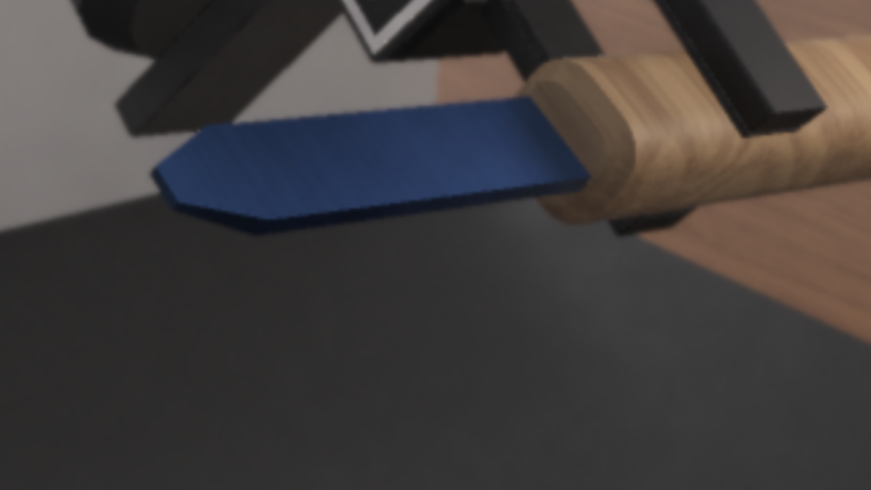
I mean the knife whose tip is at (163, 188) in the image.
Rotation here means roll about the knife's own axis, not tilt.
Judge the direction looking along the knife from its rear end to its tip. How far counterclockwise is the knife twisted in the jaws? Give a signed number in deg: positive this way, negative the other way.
-8
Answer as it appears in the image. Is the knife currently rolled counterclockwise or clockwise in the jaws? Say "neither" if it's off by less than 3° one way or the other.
Counterclockwise
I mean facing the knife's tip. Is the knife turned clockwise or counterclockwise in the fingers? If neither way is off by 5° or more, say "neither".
Counterclockwise
